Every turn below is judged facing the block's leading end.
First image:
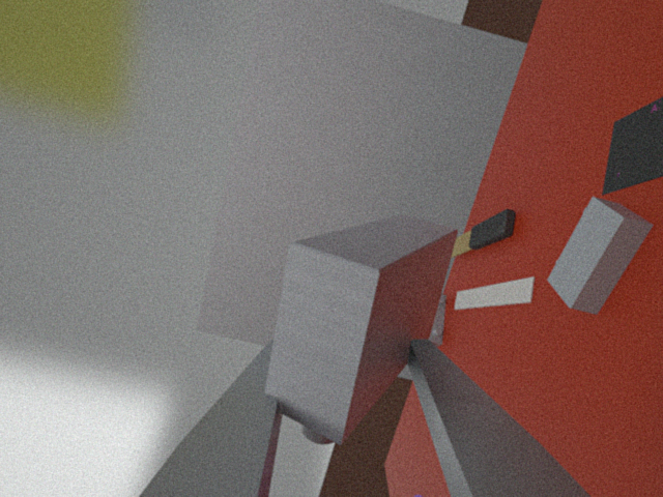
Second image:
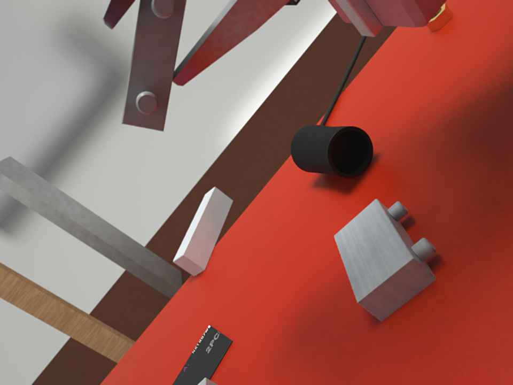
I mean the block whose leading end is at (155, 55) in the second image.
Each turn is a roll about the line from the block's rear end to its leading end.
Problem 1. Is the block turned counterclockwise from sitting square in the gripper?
yes
